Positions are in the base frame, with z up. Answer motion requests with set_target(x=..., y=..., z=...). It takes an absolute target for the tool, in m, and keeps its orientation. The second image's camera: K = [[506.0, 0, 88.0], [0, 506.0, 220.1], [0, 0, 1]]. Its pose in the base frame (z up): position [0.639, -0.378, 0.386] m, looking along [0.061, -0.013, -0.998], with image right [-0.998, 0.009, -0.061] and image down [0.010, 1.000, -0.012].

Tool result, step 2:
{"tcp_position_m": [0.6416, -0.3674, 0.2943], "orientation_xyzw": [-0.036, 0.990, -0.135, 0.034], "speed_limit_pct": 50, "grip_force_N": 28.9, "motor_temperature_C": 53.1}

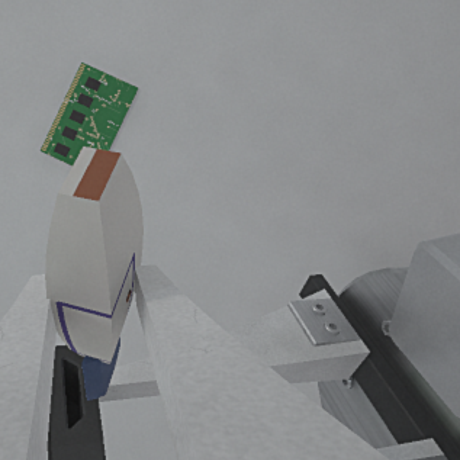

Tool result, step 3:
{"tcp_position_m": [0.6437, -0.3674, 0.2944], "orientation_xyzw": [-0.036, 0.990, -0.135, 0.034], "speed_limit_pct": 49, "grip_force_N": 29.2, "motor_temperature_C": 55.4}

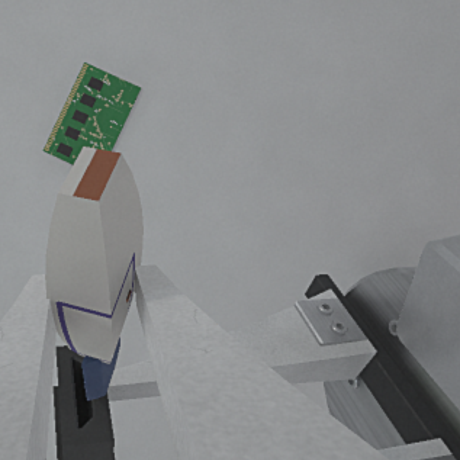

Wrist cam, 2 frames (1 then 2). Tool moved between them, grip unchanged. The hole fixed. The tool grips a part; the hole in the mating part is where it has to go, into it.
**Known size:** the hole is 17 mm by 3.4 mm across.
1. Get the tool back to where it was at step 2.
set_target(x=0.6416, y=-0.3674, z=0.2943)
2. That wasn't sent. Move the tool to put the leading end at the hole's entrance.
set_target(x=0.6491, y=-0.3654, z=0.2959)
